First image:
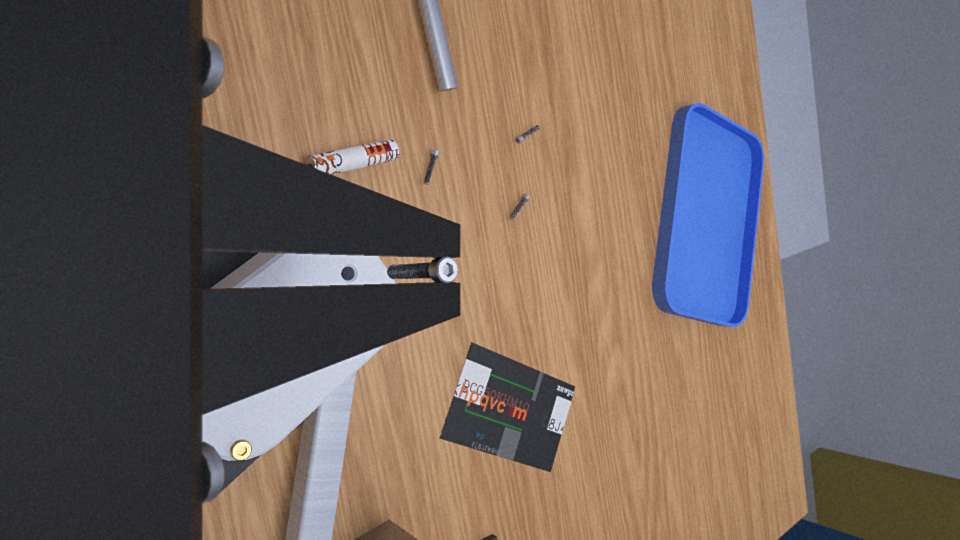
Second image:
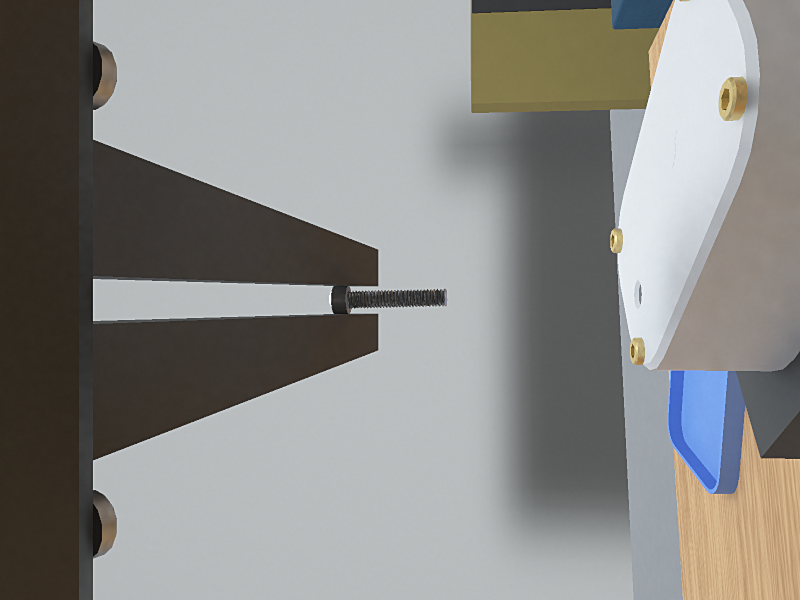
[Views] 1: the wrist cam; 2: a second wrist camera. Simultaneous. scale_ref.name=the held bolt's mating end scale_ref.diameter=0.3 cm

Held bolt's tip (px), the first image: [393, 271]
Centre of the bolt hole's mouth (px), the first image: [348, 273]
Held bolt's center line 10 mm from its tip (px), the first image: [420, 270]
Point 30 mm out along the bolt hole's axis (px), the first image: [409, 274]
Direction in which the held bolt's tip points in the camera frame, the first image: [-0.63, 0.02, 0.78]
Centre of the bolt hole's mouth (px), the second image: [637, 294]
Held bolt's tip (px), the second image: [446, 297]
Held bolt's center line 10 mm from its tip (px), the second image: [384, 299]
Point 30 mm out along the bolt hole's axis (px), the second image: [451, 294]
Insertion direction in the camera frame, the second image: [1.00, 0.00, -0.09]
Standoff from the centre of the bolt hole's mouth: 31 mm
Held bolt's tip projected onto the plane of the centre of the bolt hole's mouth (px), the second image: [644, 297]
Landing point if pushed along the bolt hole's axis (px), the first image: [333, 271]

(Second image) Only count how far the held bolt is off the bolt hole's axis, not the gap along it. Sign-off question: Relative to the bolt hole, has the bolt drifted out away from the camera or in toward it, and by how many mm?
In toward the camera, 4 mm

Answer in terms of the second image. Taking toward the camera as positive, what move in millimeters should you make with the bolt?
-4 mm

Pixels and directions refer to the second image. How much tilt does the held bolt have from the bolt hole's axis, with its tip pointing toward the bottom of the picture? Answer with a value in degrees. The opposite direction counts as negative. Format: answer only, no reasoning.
-1.3

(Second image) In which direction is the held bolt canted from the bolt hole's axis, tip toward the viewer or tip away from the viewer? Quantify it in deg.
Toward, 3.3°

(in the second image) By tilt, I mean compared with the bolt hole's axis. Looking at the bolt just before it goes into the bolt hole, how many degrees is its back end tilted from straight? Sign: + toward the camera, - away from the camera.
-3.3°
